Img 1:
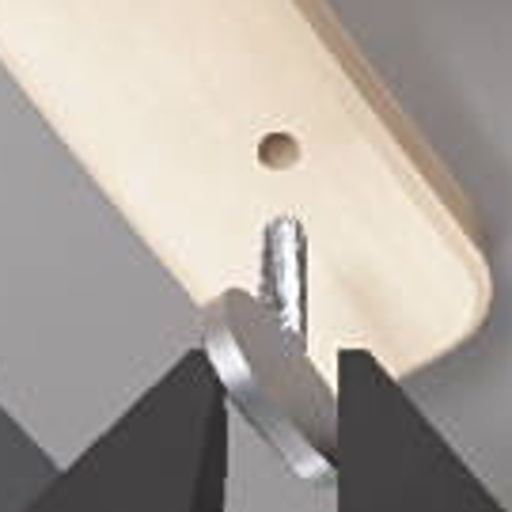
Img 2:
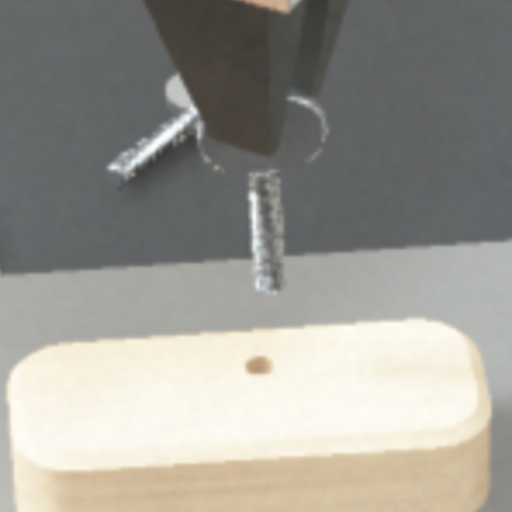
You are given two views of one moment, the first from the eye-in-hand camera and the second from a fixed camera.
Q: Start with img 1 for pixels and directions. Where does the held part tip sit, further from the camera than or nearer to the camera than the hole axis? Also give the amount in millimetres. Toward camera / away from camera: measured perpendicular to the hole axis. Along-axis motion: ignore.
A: Further, 1.5 mm

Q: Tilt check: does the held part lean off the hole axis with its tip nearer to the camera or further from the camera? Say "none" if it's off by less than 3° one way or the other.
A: none

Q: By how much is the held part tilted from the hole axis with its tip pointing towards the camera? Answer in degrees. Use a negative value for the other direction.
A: -2.0
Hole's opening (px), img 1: [279, 151]
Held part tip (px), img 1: [284, 233]
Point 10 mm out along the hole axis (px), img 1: [277, 199]
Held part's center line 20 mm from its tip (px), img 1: [280, 351]
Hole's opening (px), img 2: [259, 366]
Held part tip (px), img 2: [270, 286]
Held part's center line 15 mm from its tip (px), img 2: [265, 195]
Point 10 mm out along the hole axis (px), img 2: [258, 308]
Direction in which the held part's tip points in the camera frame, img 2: [0.13, 0.80, 0.59]
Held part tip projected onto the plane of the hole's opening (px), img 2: [271, 366]
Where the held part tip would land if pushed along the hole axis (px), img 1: [286, 165]
